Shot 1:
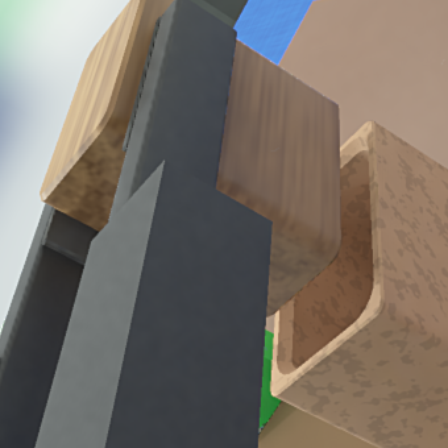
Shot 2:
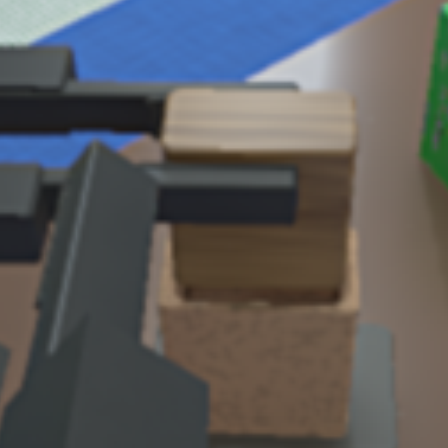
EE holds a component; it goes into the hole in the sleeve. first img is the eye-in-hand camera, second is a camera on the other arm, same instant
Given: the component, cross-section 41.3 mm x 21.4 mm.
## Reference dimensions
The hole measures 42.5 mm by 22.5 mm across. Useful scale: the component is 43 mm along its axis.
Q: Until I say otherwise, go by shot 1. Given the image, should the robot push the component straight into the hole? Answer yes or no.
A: No. Shift the component 4.8 mm toward the bottom of the picture and 3.2 mm further from the camera. Then slide it straight in.
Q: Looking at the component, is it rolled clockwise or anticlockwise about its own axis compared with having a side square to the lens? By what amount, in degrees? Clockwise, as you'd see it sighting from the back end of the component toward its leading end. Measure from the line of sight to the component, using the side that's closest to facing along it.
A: clockwise, 36 deg
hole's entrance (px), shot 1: (324, 247)
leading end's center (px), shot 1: (305, 205)
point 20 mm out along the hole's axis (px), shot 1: (234, 196)
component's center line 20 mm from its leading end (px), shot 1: (211, 150)
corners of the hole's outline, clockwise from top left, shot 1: (290, 204), (361, 138), (367, 303), (282, 372)
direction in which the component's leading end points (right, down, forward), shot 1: [0.79, 0.49, 0.37]
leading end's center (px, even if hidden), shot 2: (260, 258)
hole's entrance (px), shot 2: (259, 266)
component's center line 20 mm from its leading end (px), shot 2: (259, 197)
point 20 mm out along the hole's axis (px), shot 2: (259, 208)
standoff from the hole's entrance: 8.9 mm
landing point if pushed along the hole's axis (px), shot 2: (260, 283)
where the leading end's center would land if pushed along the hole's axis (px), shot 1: (344, 228)
